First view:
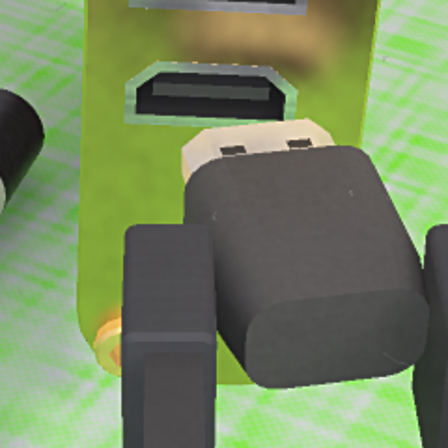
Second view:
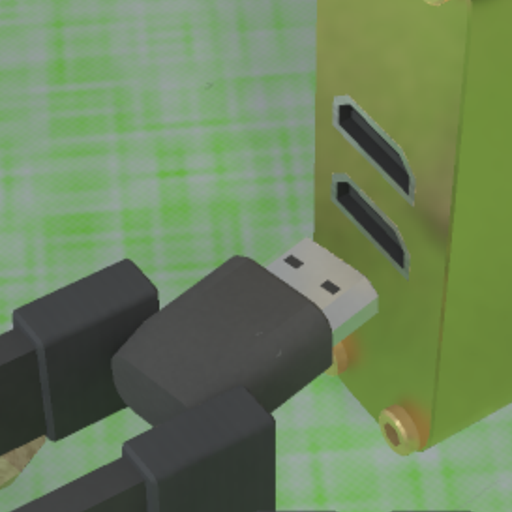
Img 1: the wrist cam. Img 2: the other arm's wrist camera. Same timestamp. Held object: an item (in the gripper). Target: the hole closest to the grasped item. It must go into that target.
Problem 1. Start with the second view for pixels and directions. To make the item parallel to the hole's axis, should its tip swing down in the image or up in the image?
Down

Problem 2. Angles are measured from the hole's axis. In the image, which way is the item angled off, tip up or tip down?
Tip up

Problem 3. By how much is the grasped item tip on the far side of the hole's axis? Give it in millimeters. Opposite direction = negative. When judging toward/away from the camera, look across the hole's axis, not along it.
-2.1

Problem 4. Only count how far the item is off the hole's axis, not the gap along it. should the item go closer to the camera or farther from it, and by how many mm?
farther from the camera, 2.1 mm

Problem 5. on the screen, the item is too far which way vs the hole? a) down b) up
a

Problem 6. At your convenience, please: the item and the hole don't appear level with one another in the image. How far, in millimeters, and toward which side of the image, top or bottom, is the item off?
Toward the bottom, 3.4 mm

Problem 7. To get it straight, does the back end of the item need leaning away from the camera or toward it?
Away from the camera
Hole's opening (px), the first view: (211, 95)
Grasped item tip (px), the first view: (255, 143)
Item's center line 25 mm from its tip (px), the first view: (322, 304)
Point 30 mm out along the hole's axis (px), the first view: (216, 280)
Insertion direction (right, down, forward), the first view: [0.00, -0.62, 0.79]
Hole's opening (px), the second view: (370, 220)
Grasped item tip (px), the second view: (337, 268)
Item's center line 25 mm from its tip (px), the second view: (186, 383)
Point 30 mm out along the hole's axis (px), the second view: (162, 326)
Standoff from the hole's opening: 7.6 mm
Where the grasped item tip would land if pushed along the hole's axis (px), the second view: (389, 242)
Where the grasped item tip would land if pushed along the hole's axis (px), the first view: (252, 100)

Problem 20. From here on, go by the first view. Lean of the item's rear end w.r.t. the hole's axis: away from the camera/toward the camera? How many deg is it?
Away, 1.3°

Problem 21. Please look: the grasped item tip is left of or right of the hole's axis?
Right
